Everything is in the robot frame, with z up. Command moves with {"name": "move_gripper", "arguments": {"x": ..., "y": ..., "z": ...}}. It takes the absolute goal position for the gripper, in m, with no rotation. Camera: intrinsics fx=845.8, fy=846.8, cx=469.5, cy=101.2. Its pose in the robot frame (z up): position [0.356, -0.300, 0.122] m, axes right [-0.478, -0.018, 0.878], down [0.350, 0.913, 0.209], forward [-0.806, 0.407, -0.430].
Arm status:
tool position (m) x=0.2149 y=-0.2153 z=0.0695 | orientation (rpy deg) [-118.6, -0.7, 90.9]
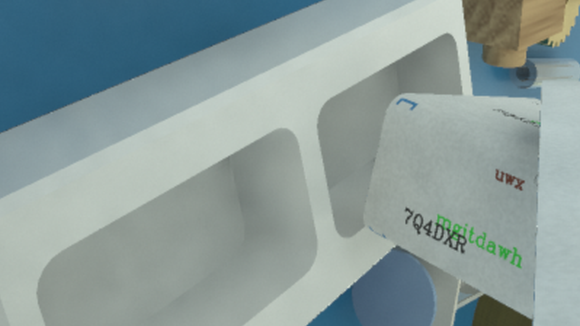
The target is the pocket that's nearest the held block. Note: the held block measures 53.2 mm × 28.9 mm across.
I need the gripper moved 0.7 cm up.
{"name": "move_gripper", "arguments": {"x": 0.2149, "y": -0.2153, "z": 0.0765}}
